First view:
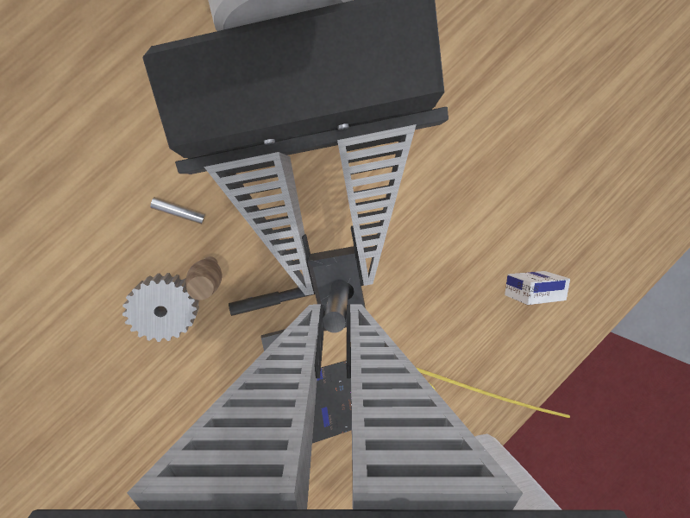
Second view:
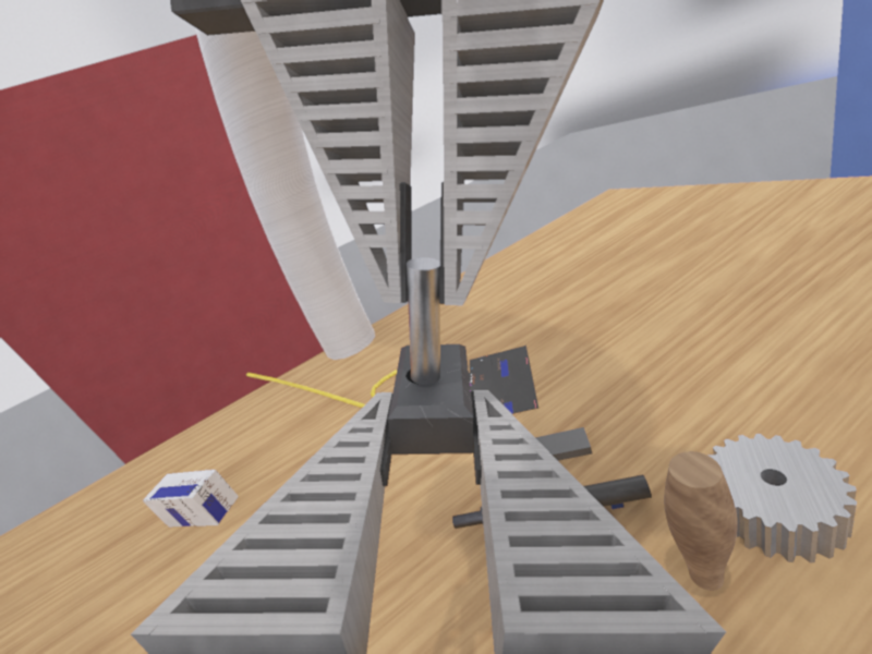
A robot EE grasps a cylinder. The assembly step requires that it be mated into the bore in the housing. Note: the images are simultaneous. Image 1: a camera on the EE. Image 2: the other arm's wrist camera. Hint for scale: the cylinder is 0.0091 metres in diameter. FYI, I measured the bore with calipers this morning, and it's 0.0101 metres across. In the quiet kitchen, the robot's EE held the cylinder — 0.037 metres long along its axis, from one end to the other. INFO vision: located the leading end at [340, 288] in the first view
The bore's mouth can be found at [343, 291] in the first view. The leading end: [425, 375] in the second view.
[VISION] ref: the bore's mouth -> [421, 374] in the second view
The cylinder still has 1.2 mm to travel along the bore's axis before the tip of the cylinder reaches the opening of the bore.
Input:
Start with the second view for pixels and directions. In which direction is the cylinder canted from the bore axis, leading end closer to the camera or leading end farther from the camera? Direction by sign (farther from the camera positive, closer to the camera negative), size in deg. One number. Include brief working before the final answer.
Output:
If it were straight, the cylinder would be seen about 56° from end-on
It's seen about 54° from end-on
Its back end leans 56 - 54 = 2° closer to the camera, so its leading end points farther from the camera
Answer: 2

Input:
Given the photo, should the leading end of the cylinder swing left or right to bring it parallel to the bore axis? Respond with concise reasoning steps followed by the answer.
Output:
Leading end at [425, 375]
30 mm back along its center line: [423, 286]
If it were straight, that would be at [420, 284]
The difference has a component of 3.3 px right
At about 3.66 px/mm, that's 3.3 / 3.66 = 0.9 mm
Its back end leans asin(0.9 / 30) = 2° that way, so its leading end points left
Answer: Right

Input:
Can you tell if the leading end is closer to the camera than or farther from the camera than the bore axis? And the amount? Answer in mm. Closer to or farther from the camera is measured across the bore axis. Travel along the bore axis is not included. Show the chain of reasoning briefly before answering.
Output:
The second view: leading end at [425, 375], bore at [421, 374]
The first view: leading end at [340, 288], bore at [343, 291]
Let g be the gap along the axis, d the offset away from the second view's camera, and s the offset to the right in the second view
s ≈ 1.3 mm
In the second view it looks -0.4 mm out along the axis: 0.83 g + 0.55 d = -0.4
In the first view it looks -1.4 mm out along the axis: 0.4 g + 0.88 d + 0.26 s = -1.4
Solving: g = 1.2 mm, d = -2.5 mm
Answer: 2.5 mm closer

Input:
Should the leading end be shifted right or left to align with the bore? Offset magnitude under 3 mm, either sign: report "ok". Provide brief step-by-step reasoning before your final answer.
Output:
Leading end at [425, 375], bore at [421, 374]
Gap along the axis ≈ 1.2 mm
Pushed straight in, it lands at [425, 379]
Its miss has a component of 4.1 px right
Scale that way ≈ 3.2 px/mm
Offset = 4.1 / 3.2 = 1.3 mm
Answer: ok
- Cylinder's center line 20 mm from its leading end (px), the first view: [337, 304]
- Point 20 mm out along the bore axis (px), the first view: [343, 309]
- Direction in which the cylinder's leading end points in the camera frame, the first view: [0.05, -0.27, 0.96]
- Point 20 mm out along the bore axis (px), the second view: [417, 317]
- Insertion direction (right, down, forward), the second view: [0.04, 0.89, 0.45]
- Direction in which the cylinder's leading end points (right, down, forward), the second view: [0.00, 0.87, 0.49]
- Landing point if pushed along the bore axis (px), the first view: [340, 287]

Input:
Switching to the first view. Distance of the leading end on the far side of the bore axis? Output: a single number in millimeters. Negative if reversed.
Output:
-2.1

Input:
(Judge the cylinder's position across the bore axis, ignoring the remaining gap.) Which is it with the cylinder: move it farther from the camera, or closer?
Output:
Move it farther from the camera, 2.1 mm.
